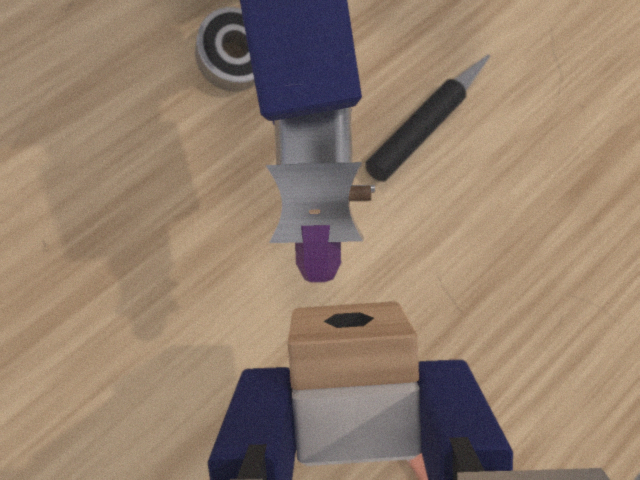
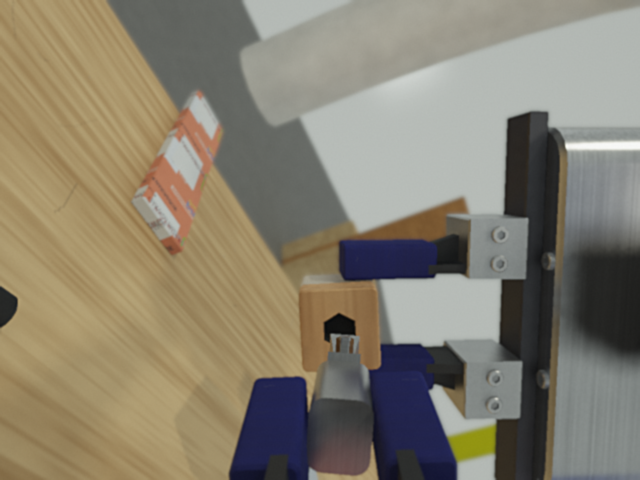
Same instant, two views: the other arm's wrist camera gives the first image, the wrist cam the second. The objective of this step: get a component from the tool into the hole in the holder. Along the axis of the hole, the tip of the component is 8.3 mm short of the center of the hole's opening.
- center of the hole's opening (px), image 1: x=348, y=319
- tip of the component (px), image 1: x=318, y=279
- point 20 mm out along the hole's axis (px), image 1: x=342, y=215
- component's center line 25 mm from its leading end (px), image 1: x=314, y=144
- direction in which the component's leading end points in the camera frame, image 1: [0.03, 0.99, 0.12]
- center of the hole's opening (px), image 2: x=339, y=330
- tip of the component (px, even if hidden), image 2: x=343, y=360
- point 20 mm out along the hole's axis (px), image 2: x=341, y=356
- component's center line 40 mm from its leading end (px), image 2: x=339, y=433
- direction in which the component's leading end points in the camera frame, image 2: [0.06, -0.08, 0.99]
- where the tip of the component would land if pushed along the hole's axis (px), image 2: x=342, y=349
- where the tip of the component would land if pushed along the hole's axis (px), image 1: x=321, y=322
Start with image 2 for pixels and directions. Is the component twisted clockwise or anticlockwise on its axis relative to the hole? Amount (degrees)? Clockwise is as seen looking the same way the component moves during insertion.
clockwise, 6°
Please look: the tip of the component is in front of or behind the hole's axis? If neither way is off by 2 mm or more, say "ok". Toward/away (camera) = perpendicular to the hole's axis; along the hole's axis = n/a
behind
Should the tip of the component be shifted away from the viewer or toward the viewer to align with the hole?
toward
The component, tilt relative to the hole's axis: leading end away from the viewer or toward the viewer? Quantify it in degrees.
away, 2°
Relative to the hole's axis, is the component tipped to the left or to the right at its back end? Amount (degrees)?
left, 2°
